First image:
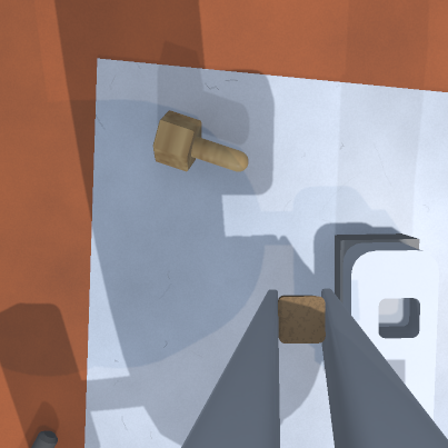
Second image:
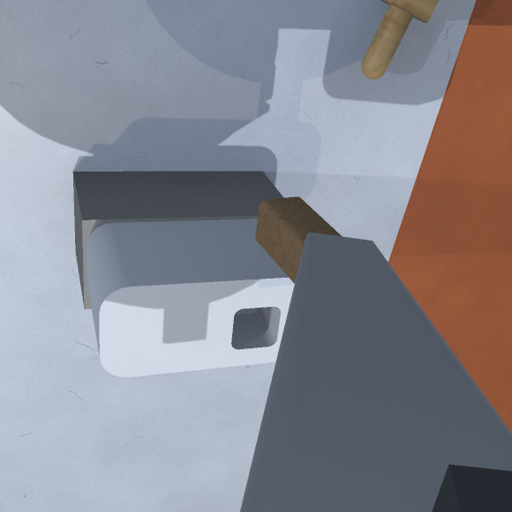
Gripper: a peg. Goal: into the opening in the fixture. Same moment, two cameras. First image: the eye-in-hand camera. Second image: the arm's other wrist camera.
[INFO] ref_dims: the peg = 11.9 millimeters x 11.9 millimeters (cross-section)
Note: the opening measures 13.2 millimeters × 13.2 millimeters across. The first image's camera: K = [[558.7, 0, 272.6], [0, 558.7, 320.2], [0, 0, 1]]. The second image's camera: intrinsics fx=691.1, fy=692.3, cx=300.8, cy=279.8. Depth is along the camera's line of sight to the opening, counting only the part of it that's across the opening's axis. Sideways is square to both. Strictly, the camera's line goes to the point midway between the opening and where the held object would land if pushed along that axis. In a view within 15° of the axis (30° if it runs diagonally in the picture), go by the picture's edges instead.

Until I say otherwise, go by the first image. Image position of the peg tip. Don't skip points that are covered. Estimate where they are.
(296, 313)
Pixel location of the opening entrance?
(399, 318)
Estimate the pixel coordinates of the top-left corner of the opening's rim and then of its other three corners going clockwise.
(378, 298), (420, 297), (419, 338), (378, 338)
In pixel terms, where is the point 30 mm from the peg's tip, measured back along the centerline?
(300, 318)
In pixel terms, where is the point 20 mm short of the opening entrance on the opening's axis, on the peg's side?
(410, 332)
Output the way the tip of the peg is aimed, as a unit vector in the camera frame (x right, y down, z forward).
[0.01, -0.06, 1.00]
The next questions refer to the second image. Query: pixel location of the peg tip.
(278, 219)
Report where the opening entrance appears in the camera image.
(256, 328)
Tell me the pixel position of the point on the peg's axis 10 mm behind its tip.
(297, 238)
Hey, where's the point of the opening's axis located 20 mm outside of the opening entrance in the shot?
(278, 372)
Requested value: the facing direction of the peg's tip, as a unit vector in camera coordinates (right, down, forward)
[-0.47, -0.52, 0.72]
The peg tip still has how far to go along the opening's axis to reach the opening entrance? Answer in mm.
1.2 mm
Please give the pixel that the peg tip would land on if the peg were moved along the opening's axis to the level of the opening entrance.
(277, 217)
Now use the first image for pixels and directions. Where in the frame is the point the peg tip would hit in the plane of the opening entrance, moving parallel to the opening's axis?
(296, 312)
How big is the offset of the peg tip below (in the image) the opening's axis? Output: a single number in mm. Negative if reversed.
-1.5
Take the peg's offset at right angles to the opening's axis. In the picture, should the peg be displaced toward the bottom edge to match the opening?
Yes
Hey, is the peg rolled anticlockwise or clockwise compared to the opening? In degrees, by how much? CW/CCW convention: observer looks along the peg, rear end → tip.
0 degrees
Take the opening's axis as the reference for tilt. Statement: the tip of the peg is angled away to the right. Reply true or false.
false
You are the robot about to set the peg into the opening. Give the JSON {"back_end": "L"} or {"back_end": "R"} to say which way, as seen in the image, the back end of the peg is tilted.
{"back_end": "R"}
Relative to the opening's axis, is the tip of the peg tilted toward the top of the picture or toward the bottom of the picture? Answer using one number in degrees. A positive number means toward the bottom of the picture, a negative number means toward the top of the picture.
9
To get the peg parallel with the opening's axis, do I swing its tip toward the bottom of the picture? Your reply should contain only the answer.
no
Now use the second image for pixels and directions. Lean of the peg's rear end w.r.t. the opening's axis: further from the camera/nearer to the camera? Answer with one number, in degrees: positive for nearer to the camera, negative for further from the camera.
-7
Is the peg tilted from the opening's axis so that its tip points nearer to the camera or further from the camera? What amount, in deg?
nearer, 7 degrees
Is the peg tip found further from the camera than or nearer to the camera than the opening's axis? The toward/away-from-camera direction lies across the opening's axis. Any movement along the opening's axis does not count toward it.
nearer
